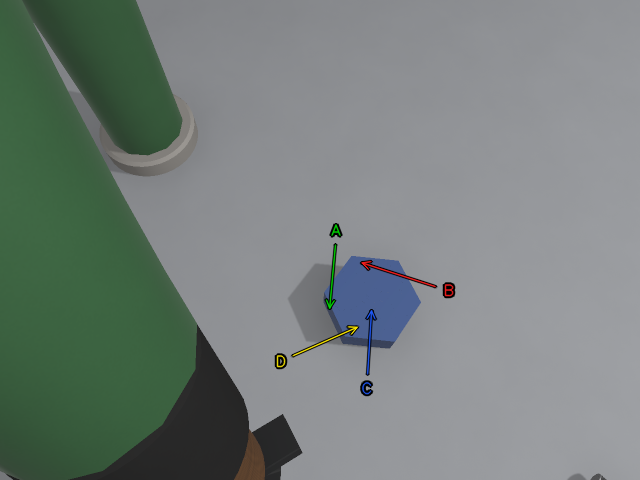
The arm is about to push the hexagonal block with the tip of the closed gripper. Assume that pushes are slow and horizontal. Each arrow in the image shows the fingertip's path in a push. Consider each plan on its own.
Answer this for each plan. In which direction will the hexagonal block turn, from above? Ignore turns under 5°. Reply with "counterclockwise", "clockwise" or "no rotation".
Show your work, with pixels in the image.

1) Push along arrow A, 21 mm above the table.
Center of mass: (370, 302)
Path: (335, 244) to (329, 308)
Looking along the push, its line passes 34 mm right of the center of mass.
Pushing on the right turns it counterclockwise.
Answer: counterclockwise

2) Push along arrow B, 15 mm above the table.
Center of mass: (370, 302)
Path: (435, 286) to (362, 262)
Looking along the push, its line passes 31 mm right of the center of mass.
Pushing on the right turns it counterclockwise.
Answer: counterclockwise
